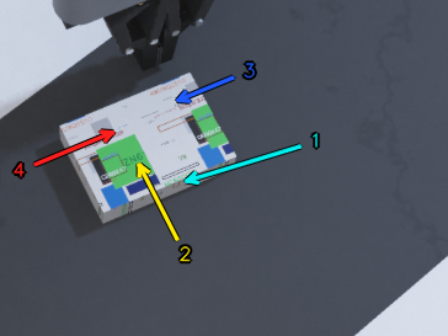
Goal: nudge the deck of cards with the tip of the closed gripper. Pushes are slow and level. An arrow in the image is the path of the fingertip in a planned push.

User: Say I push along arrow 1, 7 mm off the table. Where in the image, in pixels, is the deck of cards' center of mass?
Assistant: (146, 147)

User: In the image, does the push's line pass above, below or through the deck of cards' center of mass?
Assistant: Below it

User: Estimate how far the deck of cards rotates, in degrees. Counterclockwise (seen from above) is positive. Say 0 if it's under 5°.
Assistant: -22
